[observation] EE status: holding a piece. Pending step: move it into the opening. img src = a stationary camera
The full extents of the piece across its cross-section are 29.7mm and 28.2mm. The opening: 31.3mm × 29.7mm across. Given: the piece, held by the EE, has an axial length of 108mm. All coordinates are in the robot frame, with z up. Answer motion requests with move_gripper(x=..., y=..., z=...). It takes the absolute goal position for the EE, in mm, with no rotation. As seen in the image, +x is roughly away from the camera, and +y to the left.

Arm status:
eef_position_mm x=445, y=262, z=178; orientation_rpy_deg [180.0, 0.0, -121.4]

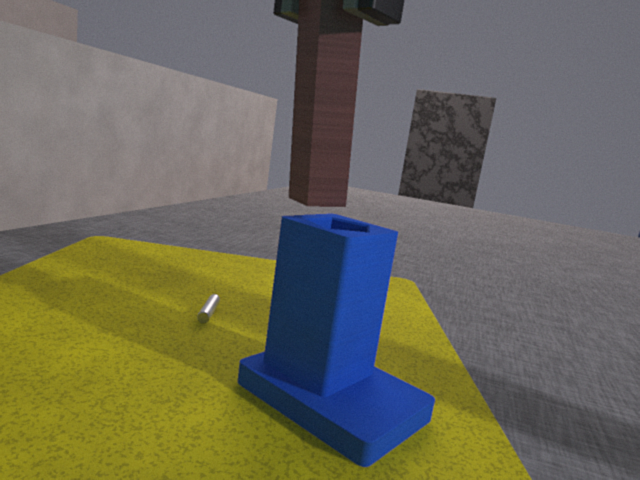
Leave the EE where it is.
move_gripper(x=445, y=262, z=178)
